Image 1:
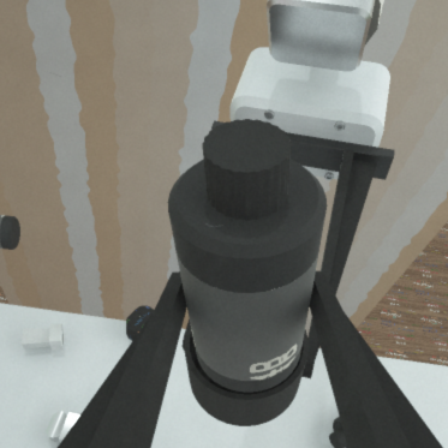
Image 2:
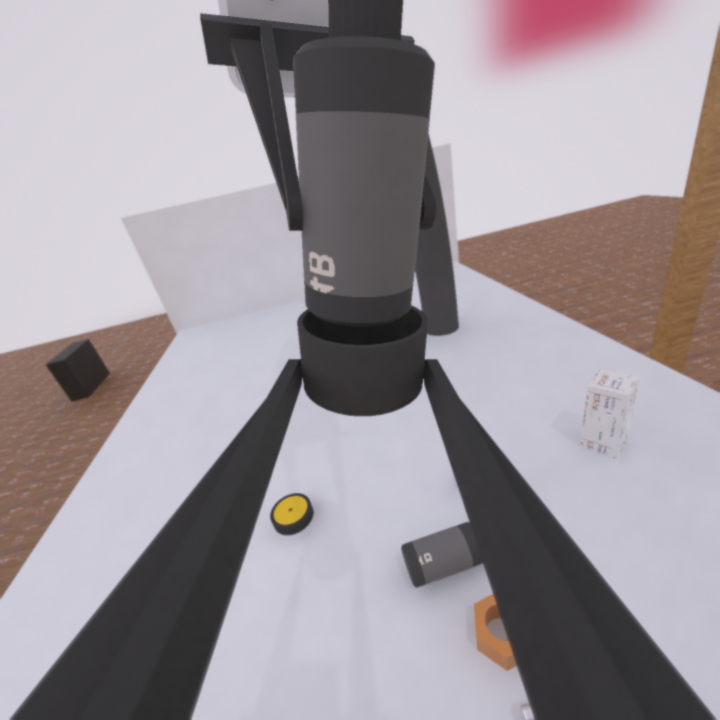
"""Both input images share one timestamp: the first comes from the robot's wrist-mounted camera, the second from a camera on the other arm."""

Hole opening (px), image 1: (246, 341)
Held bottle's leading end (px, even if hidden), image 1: (248, 346)
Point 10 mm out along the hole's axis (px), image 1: (247, 325)
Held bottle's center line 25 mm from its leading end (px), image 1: (248, 302)
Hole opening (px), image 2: (362, 318)
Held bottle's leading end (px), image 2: (358, 307)
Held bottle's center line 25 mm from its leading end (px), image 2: (360, 229)
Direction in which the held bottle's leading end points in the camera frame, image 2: [-0.03, 0.87, 0.50]
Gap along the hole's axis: 2.5 mm
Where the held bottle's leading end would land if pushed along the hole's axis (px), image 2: (358, 315)
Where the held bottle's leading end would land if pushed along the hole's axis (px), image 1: (248, 349)
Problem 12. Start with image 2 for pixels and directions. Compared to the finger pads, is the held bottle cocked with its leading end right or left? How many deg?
0.0°
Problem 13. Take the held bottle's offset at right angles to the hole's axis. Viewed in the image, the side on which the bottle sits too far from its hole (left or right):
Left
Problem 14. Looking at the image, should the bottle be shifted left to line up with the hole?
No
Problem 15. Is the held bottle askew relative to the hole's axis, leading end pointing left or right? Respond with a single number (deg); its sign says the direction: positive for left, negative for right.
2.2
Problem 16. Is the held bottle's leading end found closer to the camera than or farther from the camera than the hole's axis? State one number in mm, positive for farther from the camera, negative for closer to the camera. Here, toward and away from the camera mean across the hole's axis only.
3.2
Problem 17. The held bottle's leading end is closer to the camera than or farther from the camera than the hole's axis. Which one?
Farther
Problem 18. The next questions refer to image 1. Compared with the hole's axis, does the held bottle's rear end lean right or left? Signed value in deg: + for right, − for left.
-2.1
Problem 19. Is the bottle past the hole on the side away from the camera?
No
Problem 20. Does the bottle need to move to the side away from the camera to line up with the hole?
Yes
